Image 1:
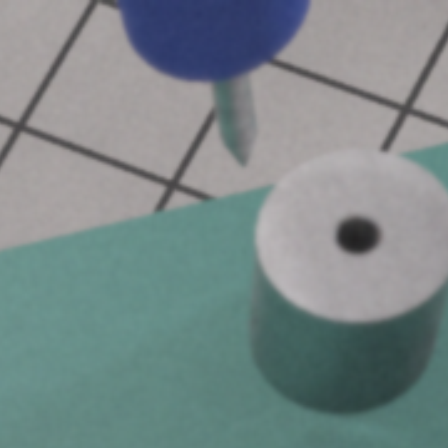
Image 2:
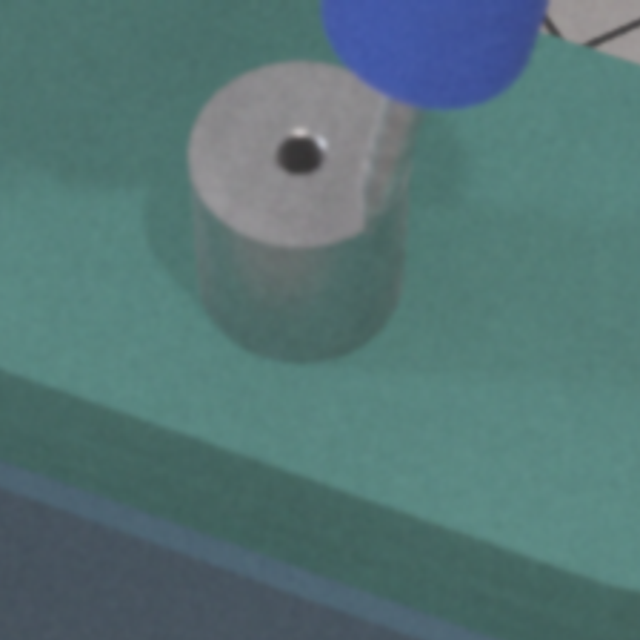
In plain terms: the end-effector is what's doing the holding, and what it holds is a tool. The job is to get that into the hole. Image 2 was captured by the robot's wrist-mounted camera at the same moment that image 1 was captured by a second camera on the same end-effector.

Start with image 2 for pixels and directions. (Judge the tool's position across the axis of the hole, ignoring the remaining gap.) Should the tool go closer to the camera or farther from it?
Farther
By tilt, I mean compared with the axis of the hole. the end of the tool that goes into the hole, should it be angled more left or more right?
right
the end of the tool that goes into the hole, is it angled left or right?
left
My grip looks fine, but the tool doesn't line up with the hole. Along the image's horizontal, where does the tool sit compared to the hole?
To the right of it.
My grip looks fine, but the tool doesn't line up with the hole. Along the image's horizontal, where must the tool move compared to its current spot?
To the left of it.
